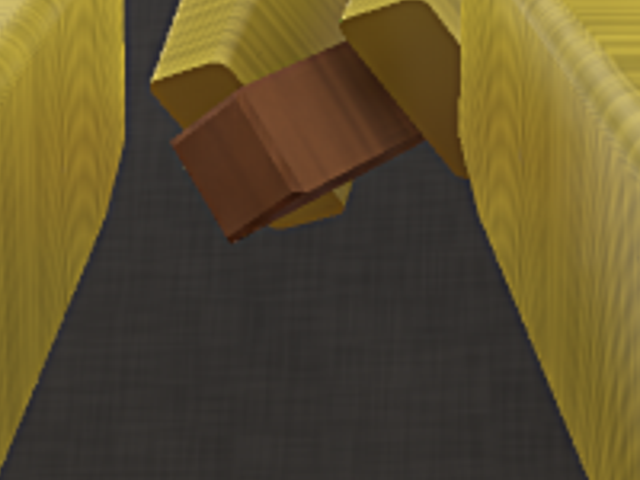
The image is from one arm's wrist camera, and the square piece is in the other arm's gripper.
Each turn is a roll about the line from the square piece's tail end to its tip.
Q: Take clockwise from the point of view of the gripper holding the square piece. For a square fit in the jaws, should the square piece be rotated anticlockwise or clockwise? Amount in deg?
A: anticlockwise, 15°

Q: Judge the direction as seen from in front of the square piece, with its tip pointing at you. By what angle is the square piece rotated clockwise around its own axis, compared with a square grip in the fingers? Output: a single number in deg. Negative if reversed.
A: -15

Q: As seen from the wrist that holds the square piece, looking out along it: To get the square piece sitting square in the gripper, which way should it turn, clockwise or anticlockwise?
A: anticlockwise

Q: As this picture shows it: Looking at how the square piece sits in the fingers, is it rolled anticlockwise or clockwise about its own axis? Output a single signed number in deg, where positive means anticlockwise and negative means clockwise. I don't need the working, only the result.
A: +15
